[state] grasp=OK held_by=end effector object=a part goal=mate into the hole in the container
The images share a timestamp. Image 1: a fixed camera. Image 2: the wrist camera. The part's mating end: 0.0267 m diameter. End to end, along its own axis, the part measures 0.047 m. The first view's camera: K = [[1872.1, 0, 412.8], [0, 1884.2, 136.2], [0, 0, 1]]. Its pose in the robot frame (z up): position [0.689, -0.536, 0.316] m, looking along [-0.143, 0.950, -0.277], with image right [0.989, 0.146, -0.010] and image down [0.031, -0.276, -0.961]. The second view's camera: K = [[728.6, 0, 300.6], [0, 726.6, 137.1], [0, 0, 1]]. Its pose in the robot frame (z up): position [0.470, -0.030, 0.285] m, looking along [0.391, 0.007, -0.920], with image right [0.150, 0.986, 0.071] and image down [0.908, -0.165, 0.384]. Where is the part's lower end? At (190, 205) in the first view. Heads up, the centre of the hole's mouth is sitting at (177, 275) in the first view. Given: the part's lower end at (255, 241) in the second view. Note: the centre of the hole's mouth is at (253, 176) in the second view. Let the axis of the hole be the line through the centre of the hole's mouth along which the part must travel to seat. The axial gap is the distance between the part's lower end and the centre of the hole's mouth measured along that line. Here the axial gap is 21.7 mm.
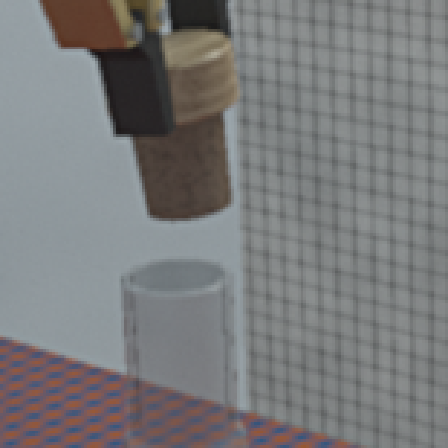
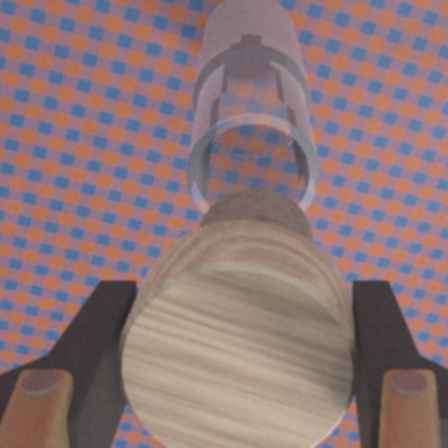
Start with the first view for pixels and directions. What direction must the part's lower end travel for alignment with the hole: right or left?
Left

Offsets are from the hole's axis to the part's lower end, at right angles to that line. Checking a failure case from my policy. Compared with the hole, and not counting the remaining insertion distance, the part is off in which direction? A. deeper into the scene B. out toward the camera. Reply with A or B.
B

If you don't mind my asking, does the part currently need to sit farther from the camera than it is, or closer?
farther

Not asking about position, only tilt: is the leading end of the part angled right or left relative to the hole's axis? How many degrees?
Right, 6°

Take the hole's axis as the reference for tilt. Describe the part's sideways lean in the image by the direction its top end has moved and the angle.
Left, 6°

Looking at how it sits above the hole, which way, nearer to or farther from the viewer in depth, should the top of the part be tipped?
Away from the viewer

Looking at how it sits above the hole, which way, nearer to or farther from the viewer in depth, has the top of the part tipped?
Toward the viewer

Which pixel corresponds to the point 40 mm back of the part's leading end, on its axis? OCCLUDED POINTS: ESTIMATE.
(168, 71)

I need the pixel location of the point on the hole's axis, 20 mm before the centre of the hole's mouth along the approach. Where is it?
(174, 209)

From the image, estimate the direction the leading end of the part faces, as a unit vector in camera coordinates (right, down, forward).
[0.12, 0.94, 0.32]

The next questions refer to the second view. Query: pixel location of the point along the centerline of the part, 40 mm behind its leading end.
(240, 349)

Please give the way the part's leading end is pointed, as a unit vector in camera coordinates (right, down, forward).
[0.00, -0.30, 0.95]

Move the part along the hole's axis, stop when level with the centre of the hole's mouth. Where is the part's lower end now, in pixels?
(254, 195)

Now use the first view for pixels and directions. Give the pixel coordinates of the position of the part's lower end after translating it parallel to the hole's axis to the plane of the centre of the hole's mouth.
(193, 277)

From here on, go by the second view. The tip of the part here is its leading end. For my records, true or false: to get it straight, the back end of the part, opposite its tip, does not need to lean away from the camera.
False

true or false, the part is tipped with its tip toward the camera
false
